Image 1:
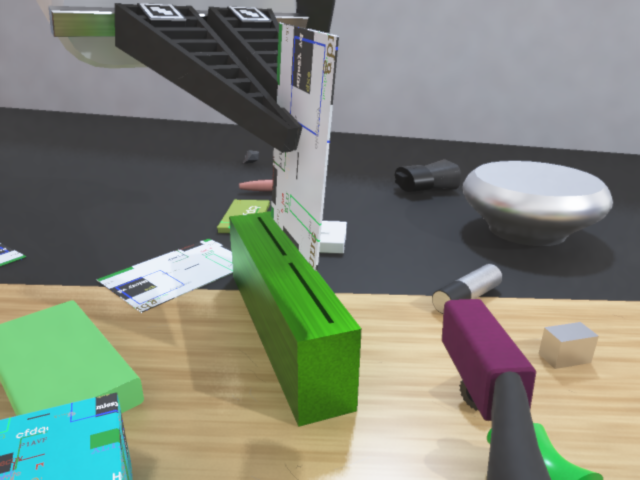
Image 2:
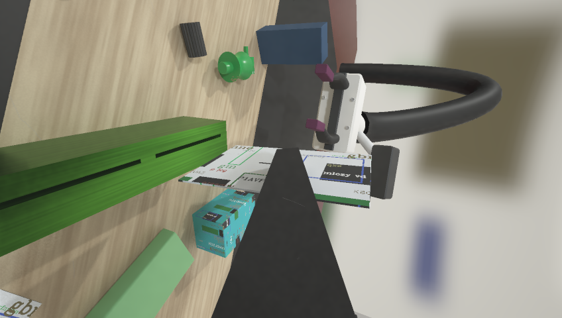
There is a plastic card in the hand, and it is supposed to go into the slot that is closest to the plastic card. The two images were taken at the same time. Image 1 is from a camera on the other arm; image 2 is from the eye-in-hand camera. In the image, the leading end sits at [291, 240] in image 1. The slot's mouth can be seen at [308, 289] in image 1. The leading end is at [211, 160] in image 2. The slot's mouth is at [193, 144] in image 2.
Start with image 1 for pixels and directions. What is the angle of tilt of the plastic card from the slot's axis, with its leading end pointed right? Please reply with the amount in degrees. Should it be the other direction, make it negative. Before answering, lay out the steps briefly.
Leading end at [291, 240]
50 mm back along its center line: [299, 127]
If it were straight, that would be at [290, 126]
The difference has a component of 9.0 px right
At about 2.54 px/mm, that's 9.0 / 2.54 = 3.5 mm
Its tail end leans asin(3.5 / 50) = 4° that way, so its leading end points left
Answer: -4
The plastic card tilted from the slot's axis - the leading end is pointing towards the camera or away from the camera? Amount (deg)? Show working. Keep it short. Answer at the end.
If it were straight, the plastic card would be seen about 66° from end-on
It's seen about 63° from end-on
Its tail end leans 66 - 63 = 3° towards the camera, so its leading end points away from the camera
Answer: 3° away
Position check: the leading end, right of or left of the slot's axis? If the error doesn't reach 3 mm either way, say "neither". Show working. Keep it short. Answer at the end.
Leading end at [291, 240], slot at [308, 289]
Gap along the axis ≈ 20.8 mm
Pushed straight in, it lands at [292, 282]
Its miss has a component of 16.1 px left
Scale that way ≈ 2.23 px/mm
Offset = 16.1 / 2.23 = 7.2 mm
Answer: Left
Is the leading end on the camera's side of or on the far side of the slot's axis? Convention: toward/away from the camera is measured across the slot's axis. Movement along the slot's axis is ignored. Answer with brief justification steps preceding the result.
Image 1: leading end at [291, 240], slot at [308, 289]
Image 2: leading end at [211, 160], slot at [193, 144]
Let g be the gap along the axis, d the offset away from image 1's camera, and s the offset to the right in image 1
s ≈ -7.2 mm
In image 1 it looks 21.2 mm out along the axis: 0.86 g + 0.5 d + 0.01 s = 21.2
In image 2 it looks 11.2 mm out along the axis: 0.74 g - 0.67 d - 0.03 s = 11.2
Solving: g = 20.9 mm, d = 6.7 mm
Answer: Far side
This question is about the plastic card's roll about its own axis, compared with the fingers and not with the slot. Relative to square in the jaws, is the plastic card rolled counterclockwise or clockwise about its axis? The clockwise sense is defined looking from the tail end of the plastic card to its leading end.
Clockwise
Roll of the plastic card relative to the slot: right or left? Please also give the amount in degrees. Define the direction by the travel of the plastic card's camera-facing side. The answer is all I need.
4° right
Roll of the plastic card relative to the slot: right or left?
Right
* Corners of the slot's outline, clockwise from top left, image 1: [287, 263], [292, 262], [334, 322], [328, 323]
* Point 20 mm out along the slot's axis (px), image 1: [308, 248]
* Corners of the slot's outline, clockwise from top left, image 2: [155, 154], [220, 133], [220, 136], [156, 158]
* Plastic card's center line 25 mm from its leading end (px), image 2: [250, 164]
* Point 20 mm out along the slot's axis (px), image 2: [219, 148]
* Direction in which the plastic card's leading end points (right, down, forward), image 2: [-0.94, -0.08, 0.33]
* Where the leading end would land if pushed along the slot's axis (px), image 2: [184, 154]
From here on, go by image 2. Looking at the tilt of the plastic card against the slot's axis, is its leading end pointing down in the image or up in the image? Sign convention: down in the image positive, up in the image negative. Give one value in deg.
4
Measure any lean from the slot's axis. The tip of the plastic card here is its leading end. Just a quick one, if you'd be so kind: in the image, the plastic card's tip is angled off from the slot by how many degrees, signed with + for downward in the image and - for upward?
+4°
